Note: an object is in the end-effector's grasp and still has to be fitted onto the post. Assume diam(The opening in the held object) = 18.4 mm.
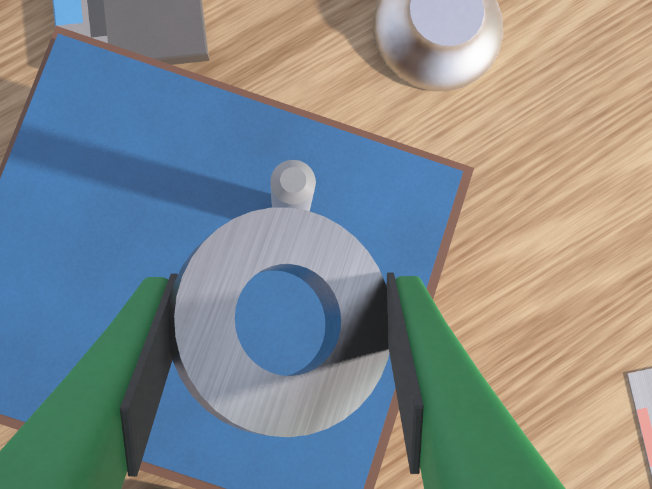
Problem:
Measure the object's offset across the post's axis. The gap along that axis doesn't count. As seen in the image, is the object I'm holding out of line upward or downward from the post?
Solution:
downward

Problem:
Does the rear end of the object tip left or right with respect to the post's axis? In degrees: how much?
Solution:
Right, 18 degrees

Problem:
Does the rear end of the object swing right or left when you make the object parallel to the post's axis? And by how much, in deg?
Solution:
Left, 18 degrees

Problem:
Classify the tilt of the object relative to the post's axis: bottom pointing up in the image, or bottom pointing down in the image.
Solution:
Down

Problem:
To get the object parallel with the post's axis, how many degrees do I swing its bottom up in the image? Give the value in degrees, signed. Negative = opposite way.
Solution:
4
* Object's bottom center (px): (275, 323)
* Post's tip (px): (293, 180)
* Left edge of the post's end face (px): (280, 179)
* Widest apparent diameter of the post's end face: 26 px
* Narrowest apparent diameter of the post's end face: 26 px
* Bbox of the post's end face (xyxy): [280, 167, 306, 192]
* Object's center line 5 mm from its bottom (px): (284, 320)
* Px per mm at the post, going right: 5.3
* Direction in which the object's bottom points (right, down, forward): [-0.36, 0.18, 0.92]

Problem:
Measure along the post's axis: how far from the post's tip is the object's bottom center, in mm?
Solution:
Unclear when looking along the axis: roughly 2 to 18 mm. A side view would settle it.
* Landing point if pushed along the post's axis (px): (276, 324)
